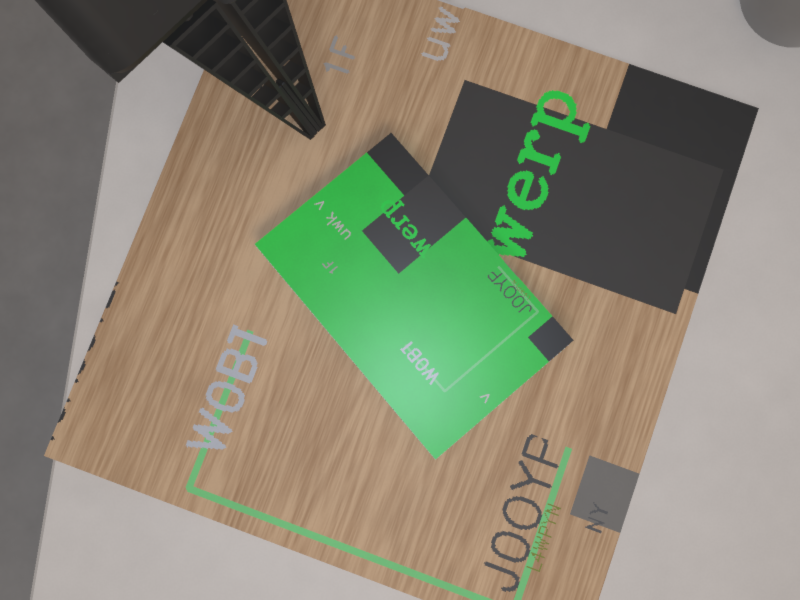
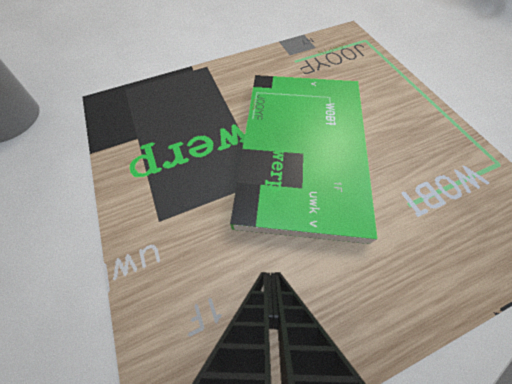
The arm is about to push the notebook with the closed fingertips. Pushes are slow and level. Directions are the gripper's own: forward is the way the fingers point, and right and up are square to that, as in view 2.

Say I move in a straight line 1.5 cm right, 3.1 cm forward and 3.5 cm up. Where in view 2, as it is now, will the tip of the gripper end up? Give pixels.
(292, 205)

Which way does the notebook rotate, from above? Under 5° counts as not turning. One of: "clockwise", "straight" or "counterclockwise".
straight
